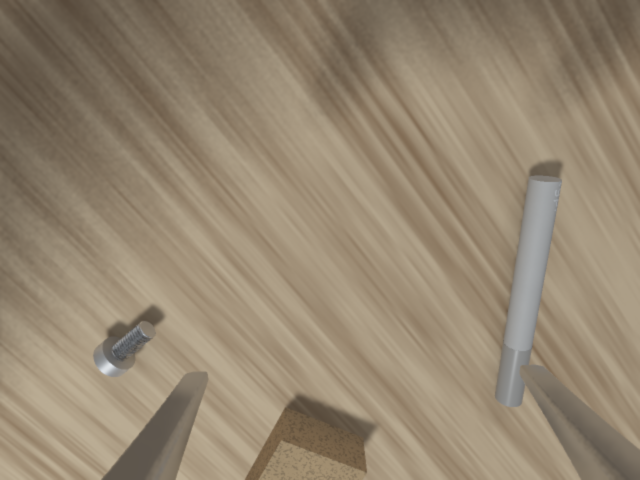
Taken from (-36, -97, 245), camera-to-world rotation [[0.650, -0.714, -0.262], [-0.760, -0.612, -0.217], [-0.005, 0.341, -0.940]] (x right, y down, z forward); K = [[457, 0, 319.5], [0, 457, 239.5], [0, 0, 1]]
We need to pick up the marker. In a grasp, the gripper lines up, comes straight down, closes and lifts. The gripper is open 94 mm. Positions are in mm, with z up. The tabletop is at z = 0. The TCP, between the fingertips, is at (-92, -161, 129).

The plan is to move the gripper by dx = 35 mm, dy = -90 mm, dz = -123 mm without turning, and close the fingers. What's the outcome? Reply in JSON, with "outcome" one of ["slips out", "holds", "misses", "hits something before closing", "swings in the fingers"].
{"outcome": "holds"}

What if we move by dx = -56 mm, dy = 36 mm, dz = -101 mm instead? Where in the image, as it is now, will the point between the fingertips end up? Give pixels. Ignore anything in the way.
(224, 285)

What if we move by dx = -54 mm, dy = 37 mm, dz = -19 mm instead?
(178, 380)

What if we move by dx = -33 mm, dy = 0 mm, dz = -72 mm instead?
(302, 323)

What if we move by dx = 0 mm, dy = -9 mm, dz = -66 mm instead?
(366, 292)

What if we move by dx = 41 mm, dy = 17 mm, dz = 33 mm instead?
(450, 298)

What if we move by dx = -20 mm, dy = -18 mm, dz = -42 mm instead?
(353, 365)

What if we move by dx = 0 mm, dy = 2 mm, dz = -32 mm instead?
(351, 316)

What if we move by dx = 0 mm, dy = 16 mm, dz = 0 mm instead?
(322, 343)
